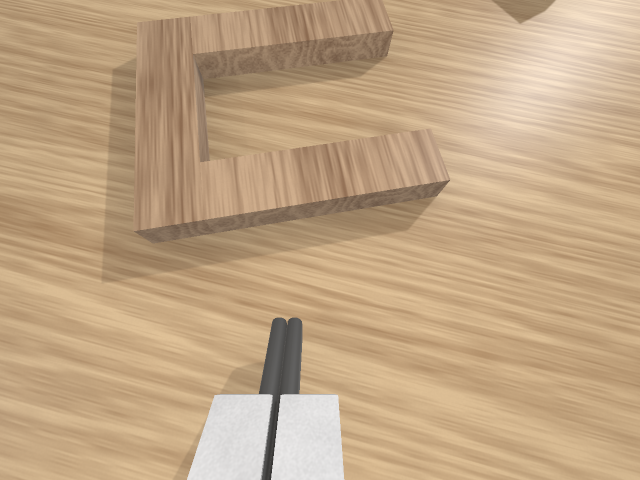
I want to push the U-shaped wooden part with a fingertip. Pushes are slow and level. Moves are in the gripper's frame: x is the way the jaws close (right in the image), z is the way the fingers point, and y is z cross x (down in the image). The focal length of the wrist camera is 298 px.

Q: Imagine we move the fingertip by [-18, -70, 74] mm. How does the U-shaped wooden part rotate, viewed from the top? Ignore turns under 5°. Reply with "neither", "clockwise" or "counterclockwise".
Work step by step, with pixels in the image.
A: The push goes from [287, 329] to [257, 111].
In the image, it goes mostly up.
The center of mass is at [259, 108]. Projected to the push's height, it's at [258, 103].
The push's line passes through the center of mass.
Pushing up, through the center of mass, slides it with almost no turn.
Answer: neither
